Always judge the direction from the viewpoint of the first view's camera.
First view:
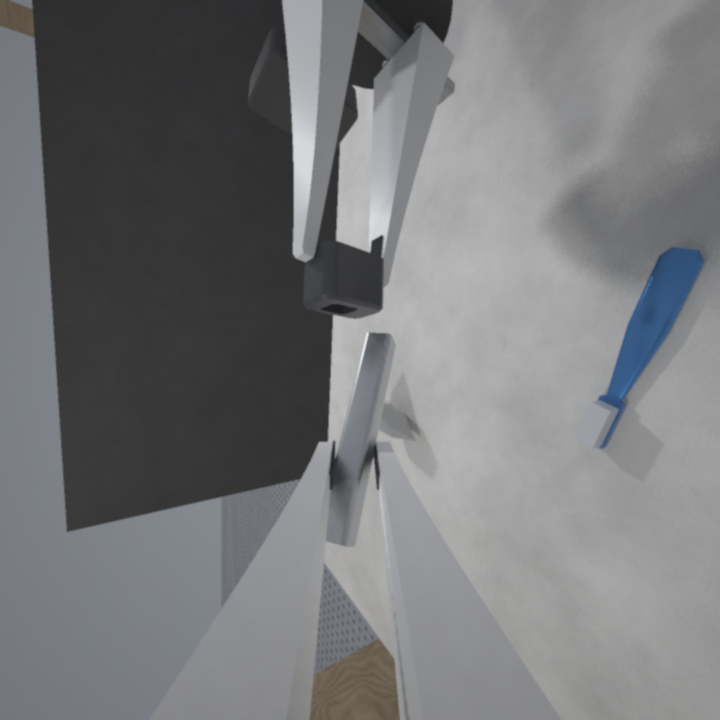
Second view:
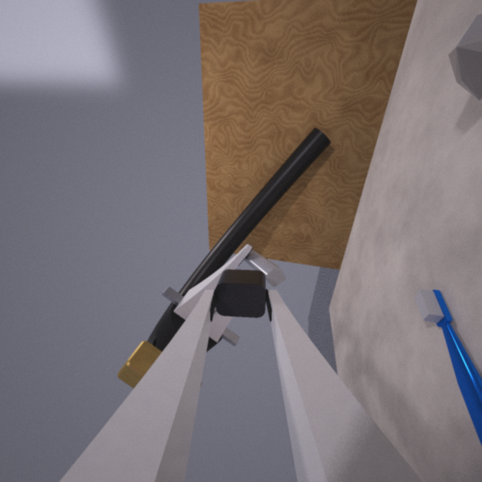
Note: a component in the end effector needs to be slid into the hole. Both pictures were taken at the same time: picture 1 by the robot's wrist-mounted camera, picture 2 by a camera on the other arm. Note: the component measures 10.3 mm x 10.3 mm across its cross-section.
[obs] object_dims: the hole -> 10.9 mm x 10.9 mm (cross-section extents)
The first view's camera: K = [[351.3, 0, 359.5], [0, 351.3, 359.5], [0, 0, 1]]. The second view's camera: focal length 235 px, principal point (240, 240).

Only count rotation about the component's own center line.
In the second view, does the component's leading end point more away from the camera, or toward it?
Toward

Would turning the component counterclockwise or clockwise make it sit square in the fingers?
Clockwise
